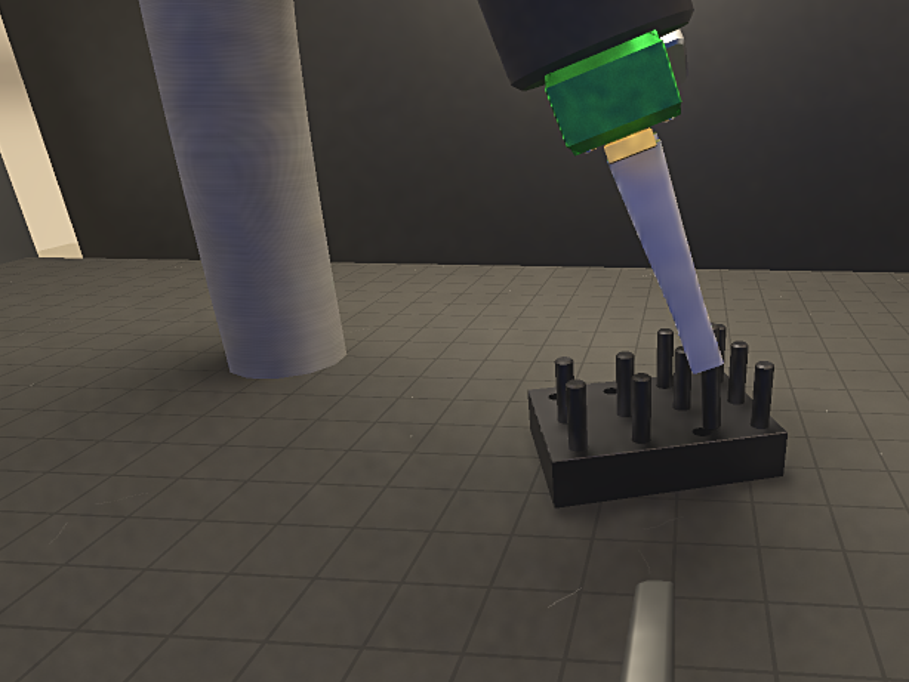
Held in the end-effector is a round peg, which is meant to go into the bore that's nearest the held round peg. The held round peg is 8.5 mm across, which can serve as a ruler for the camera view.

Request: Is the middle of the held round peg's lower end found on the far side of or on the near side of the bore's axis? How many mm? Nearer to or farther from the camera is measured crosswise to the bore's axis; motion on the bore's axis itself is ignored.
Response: Far side, 1 mm
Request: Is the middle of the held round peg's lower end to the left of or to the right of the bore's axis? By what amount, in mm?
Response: Right, 4 mm
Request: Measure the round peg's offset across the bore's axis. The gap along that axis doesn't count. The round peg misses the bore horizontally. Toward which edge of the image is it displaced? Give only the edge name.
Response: right
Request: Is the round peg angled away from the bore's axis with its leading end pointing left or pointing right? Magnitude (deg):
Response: Right, 4°
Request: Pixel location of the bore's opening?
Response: [701, 432]
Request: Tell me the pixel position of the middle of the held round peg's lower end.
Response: [711, 427]
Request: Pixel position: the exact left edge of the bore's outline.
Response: [692, 431]
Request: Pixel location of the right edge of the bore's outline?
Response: [711, 432]
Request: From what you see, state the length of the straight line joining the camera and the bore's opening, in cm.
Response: 31.8 cm
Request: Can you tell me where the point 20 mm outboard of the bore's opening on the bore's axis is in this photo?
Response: [703, 391]
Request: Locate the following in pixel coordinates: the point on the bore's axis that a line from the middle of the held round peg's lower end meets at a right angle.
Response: [701, 427]
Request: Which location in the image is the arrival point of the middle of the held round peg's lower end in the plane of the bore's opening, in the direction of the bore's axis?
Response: [711, 431]
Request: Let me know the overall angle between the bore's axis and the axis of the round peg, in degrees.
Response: 4°
